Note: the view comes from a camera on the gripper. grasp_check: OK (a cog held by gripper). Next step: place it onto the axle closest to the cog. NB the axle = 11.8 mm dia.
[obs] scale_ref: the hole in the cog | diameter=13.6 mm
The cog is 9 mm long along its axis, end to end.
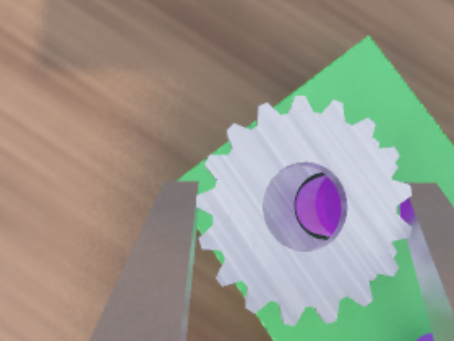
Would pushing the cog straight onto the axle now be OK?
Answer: No. Shift the cog 8.5 mm right. Then guide it straight on.
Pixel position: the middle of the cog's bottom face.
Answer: (301, 207)
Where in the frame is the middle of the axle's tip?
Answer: (350, 203)
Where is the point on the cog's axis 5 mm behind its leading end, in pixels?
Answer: (303, 206)
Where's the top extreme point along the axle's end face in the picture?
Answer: (349, 176)
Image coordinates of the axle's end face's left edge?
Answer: (323, 203)
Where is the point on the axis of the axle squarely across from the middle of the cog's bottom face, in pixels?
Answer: (350, 203)
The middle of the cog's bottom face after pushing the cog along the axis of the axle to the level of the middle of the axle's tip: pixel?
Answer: (301, 207)
